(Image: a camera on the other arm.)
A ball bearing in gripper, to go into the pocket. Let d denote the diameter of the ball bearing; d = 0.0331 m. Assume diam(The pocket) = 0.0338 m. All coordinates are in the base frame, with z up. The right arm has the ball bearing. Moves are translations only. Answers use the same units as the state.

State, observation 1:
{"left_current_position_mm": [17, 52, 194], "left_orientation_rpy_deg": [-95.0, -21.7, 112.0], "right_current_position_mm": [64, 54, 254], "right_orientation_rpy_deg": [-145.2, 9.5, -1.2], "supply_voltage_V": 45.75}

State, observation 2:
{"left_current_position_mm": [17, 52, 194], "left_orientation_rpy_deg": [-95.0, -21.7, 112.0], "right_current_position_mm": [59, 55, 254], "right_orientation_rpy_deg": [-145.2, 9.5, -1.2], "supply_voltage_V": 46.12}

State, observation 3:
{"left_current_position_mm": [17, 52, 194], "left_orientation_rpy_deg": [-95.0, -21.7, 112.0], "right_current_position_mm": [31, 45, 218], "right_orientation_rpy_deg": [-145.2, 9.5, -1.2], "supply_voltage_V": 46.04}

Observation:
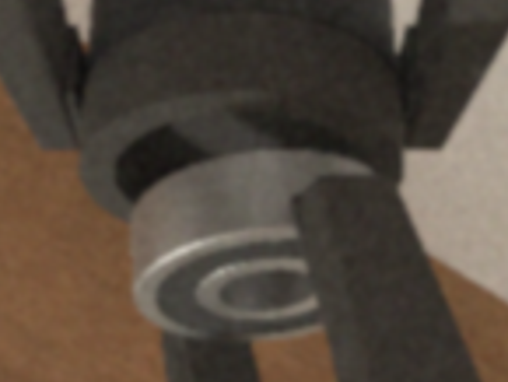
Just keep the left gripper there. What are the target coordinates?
[17, 52, 194]
